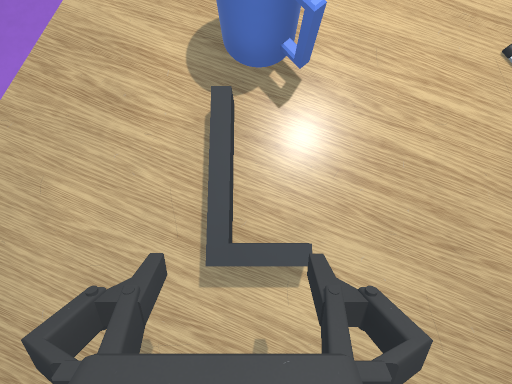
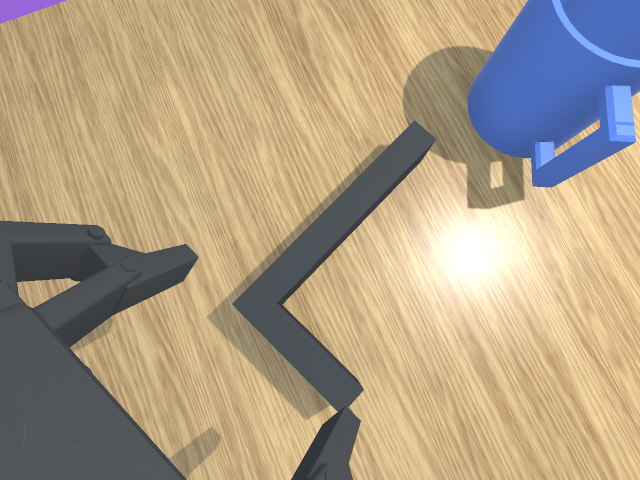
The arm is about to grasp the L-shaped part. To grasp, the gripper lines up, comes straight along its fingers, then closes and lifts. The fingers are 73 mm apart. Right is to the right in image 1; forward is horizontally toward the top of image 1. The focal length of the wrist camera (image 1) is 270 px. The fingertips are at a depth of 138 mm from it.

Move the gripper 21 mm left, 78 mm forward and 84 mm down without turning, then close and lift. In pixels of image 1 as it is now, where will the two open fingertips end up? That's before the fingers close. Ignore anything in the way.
[178, 163] and [262, 163]

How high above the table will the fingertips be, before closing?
21 mm

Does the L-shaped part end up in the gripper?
Yes.

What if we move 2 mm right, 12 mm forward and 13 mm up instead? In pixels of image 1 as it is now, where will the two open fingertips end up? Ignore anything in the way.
[161, 241] and [315, 241]

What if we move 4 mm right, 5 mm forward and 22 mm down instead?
[184, 253] and [306, 253]

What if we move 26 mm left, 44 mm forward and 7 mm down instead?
[127, 182] and [256, 182]

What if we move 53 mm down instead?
[190, 257] and [293, 257]

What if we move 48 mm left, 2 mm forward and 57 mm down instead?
[126, 254] and [226, 254]

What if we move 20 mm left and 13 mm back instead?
[124, 290] and [268, 290]
